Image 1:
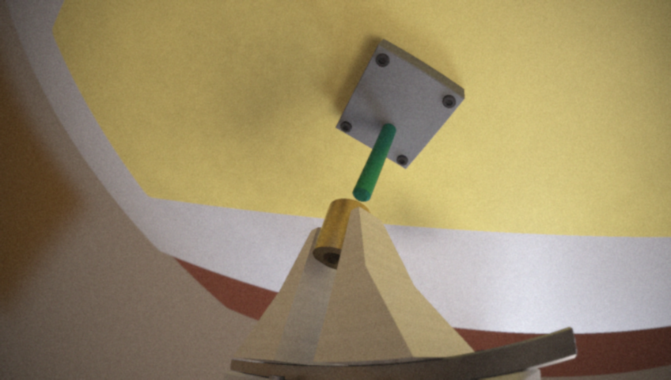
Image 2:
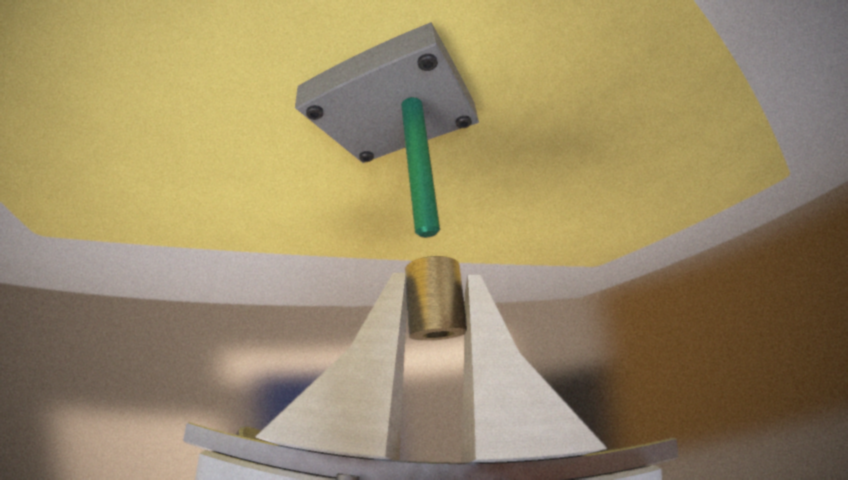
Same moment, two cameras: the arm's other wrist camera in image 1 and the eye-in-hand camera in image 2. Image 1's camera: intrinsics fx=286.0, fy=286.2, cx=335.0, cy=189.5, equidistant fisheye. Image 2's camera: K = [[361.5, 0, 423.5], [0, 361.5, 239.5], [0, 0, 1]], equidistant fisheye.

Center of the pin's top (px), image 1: (360, 196)
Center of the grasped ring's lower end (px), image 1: (349, 212)
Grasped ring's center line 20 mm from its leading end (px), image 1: (336, 257)
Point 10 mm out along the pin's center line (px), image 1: (352, 214)
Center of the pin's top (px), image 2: (427, 234)
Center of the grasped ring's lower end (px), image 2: (432, 266)
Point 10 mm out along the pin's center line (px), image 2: (431, 265)
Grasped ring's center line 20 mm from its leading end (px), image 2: (438, 332)
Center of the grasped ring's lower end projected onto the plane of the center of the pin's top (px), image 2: (428, 236)
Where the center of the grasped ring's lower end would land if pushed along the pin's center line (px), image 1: (357, 194)

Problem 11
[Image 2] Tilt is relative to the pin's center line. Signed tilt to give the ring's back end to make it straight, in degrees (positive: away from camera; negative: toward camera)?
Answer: +7°

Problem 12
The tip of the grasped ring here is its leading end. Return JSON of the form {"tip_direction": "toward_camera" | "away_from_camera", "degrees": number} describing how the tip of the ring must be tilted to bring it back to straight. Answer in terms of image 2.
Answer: {"tip_direction": "toward_camera", "degrees": 7}

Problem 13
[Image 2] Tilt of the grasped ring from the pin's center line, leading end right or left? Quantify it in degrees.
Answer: Right, 2 degrees

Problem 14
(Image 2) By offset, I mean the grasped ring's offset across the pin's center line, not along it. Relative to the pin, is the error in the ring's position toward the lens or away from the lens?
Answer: Away from the lens

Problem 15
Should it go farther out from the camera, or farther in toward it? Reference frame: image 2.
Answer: Farther in toward the camera, 1.6 mm.
